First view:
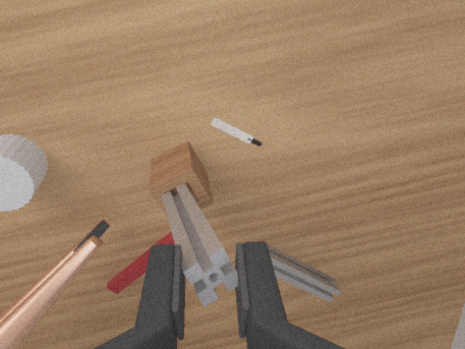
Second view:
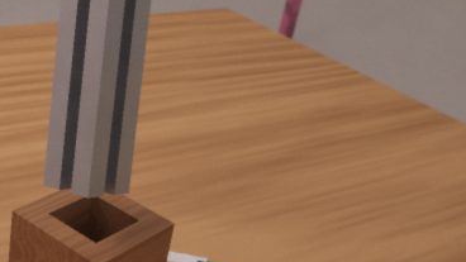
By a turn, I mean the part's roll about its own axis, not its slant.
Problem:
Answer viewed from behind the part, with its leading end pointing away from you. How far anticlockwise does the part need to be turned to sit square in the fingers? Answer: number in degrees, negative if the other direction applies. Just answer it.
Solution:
-26
